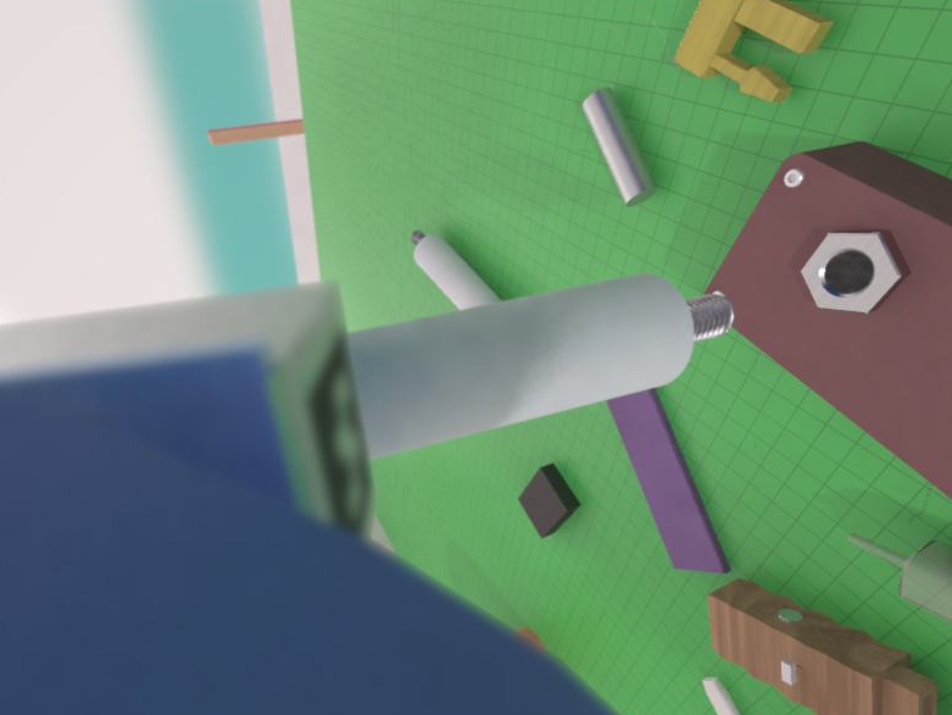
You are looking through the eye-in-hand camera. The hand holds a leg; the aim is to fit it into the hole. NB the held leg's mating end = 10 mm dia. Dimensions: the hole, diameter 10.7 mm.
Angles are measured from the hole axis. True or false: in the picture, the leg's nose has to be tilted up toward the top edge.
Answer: True
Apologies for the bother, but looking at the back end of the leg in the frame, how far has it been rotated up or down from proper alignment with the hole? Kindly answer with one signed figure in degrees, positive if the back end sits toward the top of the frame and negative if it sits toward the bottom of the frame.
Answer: +3°
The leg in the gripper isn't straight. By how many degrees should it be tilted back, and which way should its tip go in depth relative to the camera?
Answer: 2°, tip toward the camera
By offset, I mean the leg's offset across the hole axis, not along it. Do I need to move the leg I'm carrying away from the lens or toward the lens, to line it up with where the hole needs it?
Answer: I need to move it toward the lens.
